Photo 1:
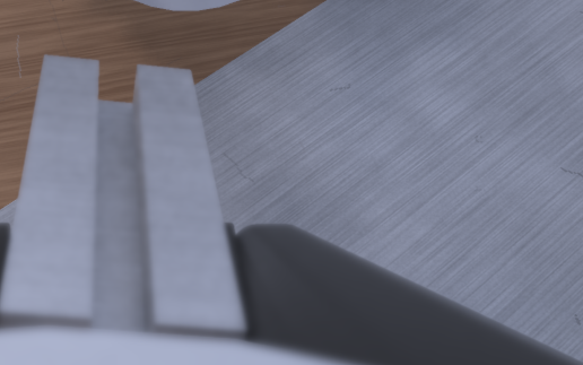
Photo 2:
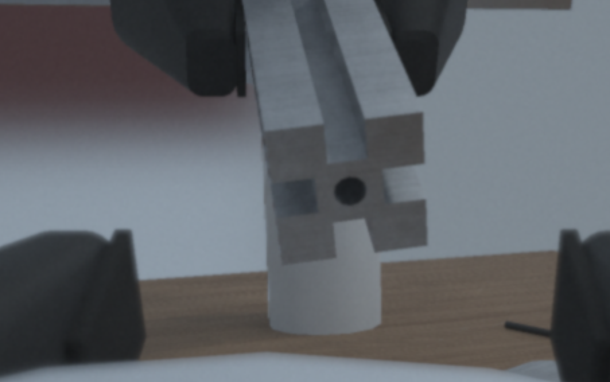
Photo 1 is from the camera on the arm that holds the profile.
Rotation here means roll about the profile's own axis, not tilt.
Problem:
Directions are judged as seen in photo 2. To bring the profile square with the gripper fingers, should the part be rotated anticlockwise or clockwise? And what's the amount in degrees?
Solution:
7 deg clockwise

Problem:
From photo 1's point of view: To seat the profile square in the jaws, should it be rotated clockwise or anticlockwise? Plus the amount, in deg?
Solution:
7 deg anticlockwise
